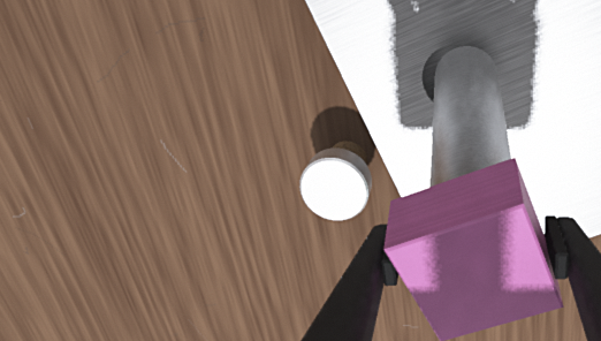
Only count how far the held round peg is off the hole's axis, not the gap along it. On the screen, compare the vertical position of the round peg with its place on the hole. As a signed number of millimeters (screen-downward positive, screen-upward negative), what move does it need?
+2.8 mm
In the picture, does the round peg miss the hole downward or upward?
It misses upward in the picture.
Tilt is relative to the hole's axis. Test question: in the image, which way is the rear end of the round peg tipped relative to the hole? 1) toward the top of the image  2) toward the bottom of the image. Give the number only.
2
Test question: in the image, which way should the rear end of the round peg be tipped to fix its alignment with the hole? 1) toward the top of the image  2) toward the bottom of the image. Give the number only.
1
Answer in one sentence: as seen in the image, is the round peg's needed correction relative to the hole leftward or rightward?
Its needed correction is leftward.
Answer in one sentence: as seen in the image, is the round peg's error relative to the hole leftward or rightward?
Its error is rightward.
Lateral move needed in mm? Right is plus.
-4.3 mm
